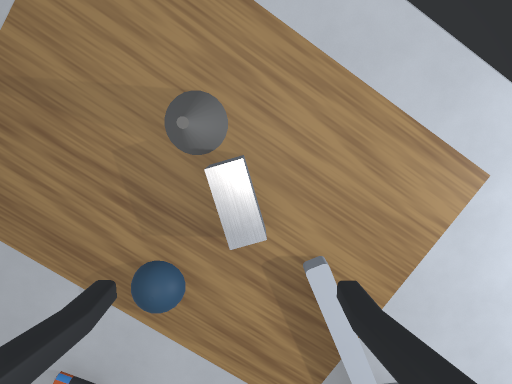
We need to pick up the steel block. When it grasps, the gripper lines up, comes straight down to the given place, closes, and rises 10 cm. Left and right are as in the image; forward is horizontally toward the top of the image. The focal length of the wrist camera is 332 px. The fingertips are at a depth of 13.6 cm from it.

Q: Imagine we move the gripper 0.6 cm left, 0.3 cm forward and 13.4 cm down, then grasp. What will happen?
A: The fingers miss it, and close on air.

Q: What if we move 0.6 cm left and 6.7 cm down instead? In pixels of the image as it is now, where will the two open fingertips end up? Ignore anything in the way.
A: (151, 236) and (300, 237)

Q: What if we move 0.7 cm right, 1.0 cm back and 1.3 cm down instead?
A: (145, 296) and (344, 296)
